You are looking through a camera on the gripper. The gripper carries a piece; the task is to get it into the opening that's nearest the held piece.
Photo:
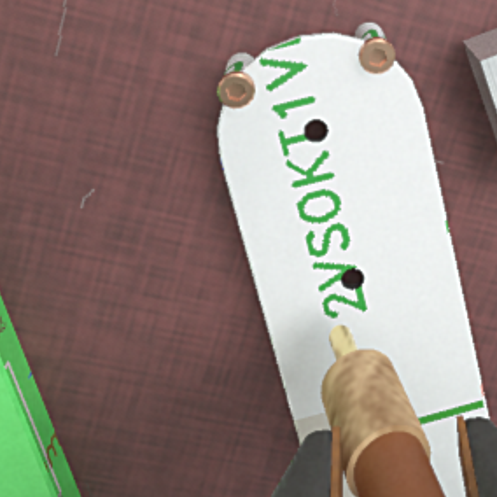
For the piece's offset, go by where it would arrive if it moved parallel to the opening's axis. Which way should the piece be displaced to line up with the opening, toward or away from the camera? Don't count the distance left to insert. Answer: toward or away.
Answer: toward

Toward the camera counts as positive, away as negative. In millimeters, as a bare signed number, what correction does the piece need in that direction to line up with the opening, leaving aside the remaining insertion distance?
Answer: 2.3

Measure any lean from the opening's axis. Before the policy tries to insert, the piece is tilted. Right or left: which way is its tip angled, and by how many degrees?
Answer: Left, 10.3 degrees

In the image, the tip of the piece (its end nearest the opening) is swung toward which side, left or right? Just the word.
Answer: left

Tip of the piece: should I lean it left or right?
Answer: Right.

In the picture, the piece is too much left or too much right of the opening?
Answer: Too much left

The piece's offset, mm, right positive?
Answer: -3.2 mm
